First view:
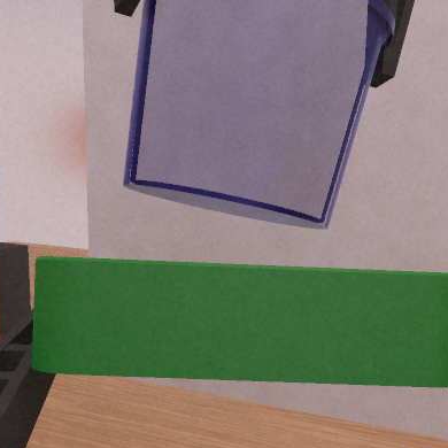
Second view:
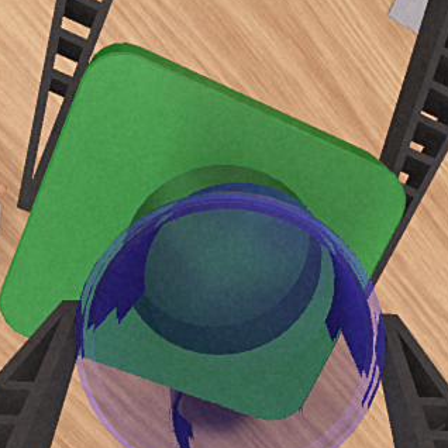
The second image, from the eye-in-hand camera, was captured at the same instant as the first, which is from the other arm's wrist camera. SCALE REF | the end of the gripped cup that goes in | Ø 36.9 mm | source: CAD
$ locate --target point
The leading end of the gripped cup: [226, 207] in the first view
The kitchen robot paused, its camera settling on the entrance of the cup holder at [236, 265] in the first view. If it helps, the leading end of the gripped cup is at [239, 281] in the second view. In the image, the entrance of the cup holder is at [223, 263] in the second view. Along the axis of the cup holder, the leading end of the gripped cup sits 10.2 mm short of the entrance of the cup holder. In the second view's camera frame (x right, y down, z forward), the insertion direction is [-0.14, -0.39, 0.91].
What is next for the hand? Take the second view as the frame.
Swing the gripped cup's rear end 7° to the right and 7° away from the viewer, pivoting on its leading end. Shift the gripped cup 2.1 mm to the left. Then guide it straight in.
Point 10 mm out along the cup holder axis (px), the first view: [238, 210]
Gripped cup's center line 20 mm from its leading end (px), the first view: [249, 97]
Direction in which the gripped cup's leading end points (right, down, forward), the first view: [-0.20, 0.98, 0.03]
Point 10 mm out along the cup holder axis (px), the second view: [227, 281]
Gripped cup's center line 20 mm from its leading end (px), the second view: [234, 314]
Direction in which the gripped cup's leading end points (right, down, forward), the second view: [0.00, -0.31, 0.95]
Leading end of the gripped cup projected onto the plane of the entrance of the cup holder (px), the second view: [234, 263]
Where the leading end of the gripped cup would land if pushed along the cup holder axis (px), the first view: [224, 265]
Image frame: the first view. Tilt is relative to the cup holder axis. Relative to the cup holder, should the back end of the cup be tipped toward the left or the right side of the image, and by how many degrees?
Toward the left side, 9 degrees
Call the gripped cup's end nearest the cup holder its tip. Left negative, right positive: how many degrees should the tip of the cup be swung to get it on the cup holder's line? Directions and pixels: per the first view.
9°
